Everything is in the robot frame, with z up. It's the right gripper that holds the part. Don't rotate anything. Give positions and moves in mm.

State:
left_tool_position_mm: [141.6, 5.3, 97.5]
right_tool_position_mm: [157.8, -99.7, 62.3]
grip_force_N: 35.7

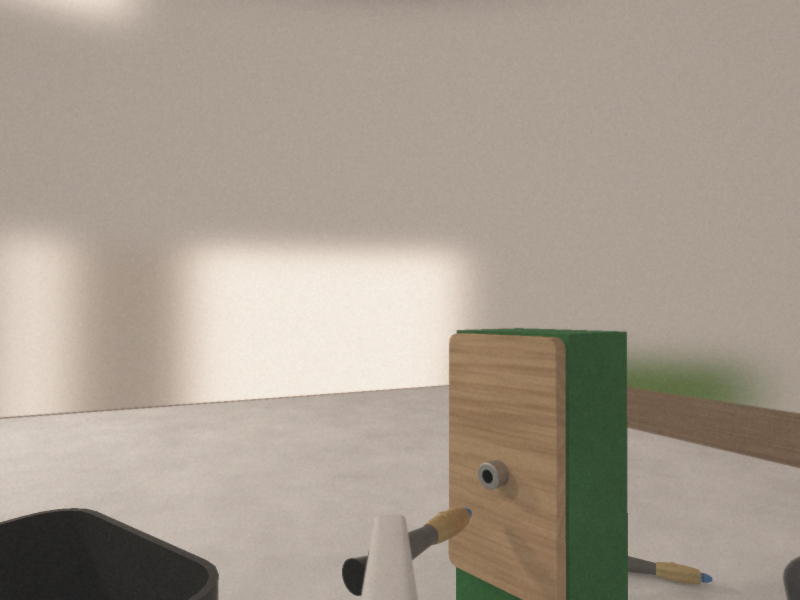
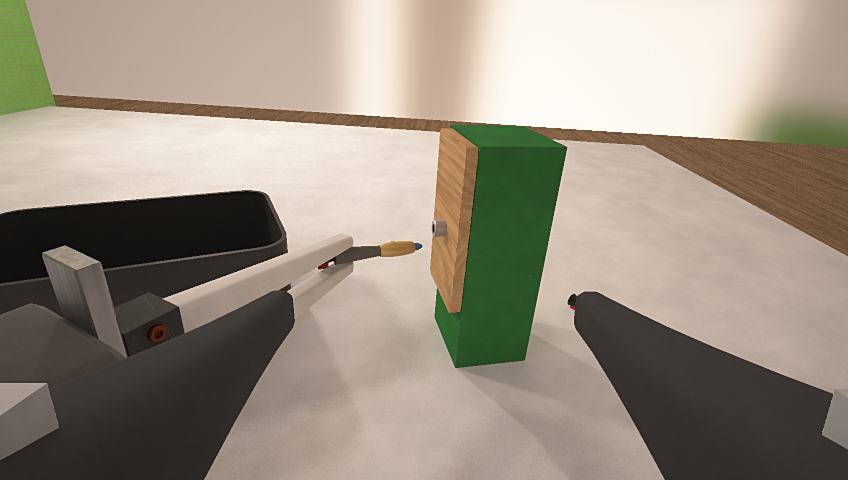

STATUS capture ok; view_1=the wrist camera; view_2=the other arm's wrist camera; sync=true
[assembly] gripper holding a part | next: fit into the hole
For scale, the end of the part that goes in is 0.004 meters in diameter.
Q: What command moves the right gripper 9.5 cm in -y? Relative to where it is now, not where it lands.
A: [0.0, -95.0, 0.0]
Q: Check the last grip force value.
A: 35.7 N
